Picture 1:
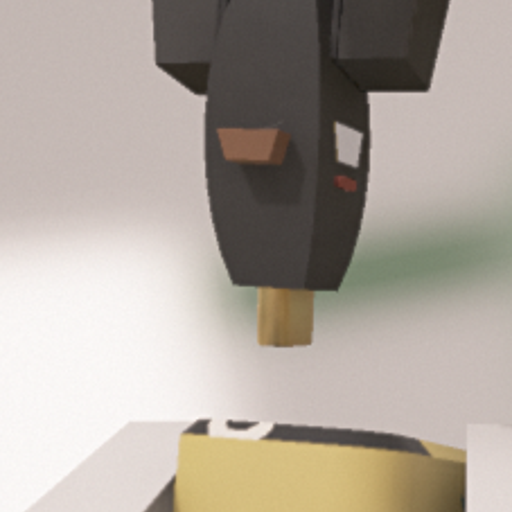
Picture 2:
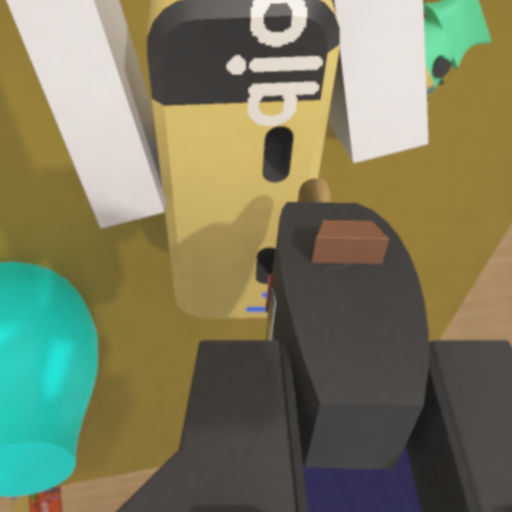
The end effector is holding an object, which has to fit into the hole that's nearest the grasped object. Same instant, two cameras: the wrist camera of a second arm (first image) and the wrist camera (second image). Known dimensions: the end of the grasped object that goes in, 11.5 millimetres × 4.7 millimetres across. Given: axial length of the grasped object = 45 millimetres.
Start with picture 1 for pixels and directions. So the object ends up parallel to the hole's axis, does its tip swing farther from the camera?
No

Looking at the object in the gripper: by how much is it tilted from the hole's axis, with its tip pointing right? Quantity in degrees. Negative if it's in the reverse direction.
+3

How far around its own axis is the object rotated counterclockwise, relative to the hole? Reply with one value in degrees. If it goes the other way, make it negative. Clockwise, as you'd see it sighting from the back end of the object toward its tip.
-2

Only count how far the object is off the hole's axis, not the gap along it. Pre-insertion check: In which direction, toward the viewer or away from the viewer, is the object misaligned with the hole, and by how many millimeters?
Away from the viewer, 3.0 mm

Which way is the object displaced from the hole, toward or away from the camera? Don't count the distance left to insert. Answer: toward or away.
away

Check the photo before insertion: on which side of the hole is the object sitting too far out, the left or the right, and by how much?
The left, 3.5 mm

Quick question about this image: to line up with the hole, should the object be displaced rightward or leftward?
It should be displaced rightward.

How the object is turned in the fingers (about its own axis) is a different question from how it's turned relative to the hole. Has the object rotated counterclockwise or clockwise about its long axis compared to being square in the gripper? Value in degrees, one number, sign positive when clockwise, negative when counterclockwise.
0

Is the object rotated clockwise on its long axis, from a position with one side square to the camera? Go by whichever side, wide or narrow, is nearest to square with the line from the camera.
Yes
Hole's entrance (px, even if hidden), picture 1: (304, 433)
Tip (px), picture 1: (285, 345)
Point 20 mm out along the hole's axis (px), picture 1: (316, 285)
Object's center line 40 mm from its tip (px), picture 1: (294, 34)
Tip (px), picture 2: (310, 208)
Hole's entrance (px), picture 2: (277, 155)
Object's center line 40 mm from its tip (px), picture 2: (351, 401)
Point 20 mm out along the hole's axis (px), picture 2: (288, 238)
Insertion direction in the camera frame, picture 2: [0.00, -0.82, 0.58]
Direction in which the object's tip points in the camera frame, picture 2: [0.03, -0.70, 0.71]
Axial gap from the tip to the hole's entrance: 12.0 mm
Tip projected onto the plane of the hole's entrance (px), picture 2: (302, 161)
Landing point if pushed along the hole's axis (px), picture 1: (278, 431)

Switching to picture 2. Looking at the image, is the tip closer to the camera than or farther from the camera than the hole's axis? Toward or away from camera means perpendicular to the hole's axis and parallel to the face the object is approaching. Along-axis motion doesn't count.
Farther
